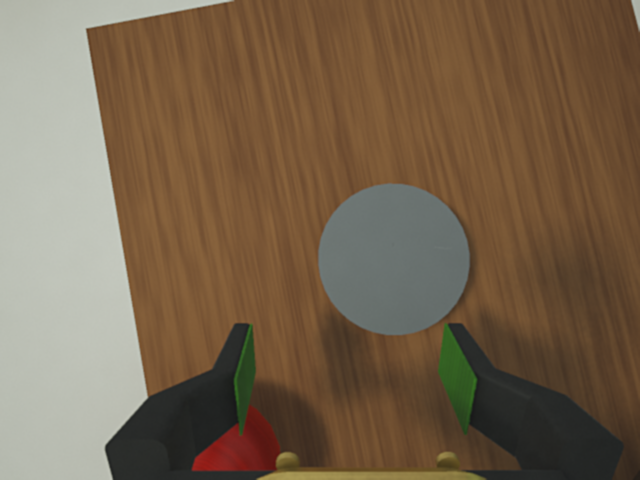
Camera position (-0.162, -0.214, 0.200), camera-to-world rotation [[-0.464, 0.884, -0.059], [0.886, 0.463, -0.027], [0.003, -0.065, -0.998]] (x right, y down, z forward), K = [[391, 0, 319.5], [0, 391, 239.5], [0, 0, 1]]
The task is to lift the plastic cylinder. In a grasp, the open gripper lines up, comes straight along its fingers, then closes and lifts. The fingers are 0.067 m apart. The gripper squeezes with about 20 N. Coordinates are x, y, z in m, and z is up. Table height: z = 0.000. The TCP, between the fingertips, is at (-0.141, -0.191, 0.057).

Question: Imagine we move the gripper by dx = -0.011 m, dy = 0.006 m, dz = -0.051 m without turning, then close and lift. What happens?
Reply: A finger hits the plastic cylinder on the way in.
